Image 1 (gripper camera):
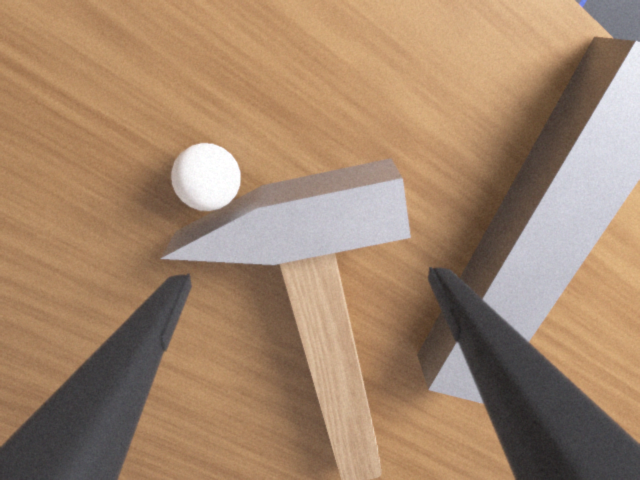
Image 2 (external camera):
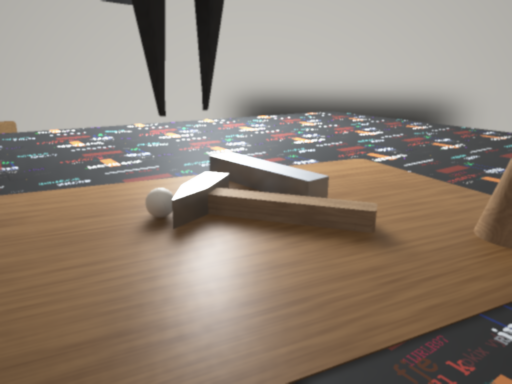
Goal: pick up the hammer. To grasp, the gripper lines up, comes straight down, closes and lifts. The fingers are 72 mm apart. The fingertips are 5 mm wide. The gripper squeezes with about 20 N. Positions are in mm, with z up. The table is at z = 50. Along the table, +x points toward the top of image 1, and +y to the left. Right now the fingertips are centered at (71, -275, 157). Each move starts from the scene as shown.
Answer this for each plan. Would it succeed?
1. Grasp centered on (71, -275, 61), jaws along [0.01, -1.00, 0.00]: No
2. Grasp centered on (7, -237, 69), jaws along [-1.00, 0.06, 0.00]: No
